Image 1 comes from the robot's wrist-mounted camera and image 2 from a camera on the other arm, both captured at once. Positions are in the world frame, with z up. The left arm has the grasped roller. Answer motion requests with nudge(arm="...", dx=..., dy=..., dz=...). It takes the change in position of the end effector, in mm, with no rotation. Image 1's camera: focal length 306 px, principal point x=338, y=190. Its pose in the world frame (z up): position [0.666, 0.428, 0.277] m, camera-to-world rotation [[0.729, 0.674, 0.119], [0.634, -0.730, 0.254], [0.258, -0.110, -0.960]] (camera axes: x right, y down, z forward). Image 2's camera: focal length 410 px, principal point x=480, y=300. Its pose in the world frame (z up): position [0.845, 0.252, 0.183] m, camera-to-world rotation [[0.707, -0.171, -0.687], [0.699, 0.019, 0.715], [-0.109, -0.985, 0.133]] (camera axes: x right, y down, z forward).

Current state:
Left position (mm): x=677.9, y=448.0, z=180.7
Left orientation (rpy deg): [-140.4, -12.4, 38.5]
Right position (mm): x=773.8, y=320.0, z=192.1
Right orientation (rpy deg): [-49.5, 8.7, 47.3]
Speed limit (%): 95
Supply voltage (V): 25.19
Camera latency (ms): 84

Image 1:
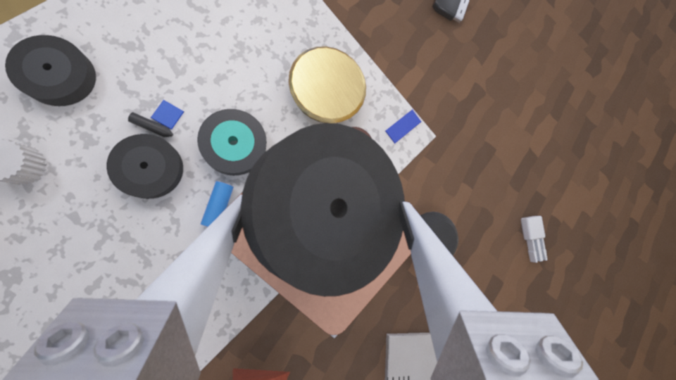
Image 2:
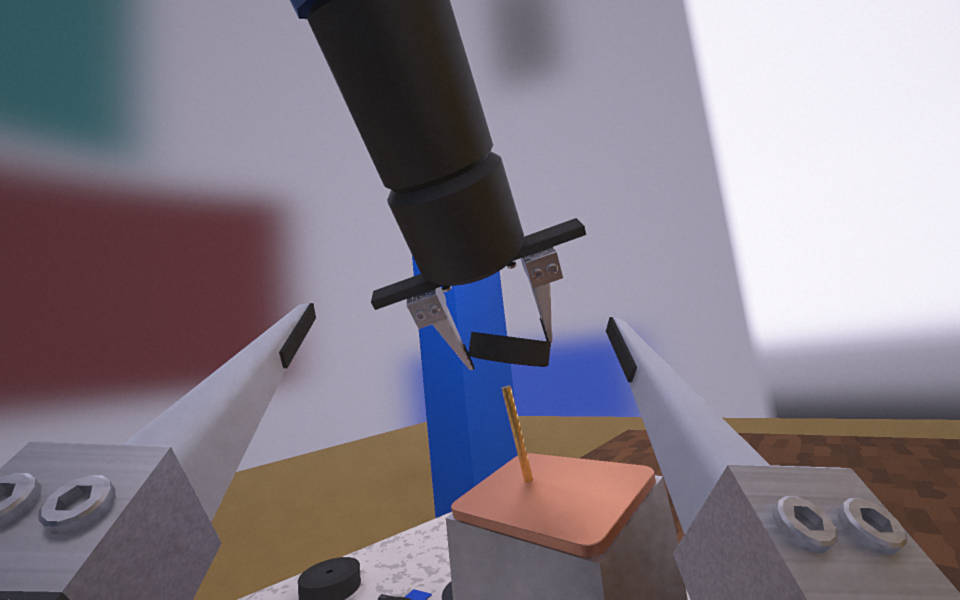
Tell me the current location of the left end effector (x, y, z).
x=677.9, y=448.0, z=180.7
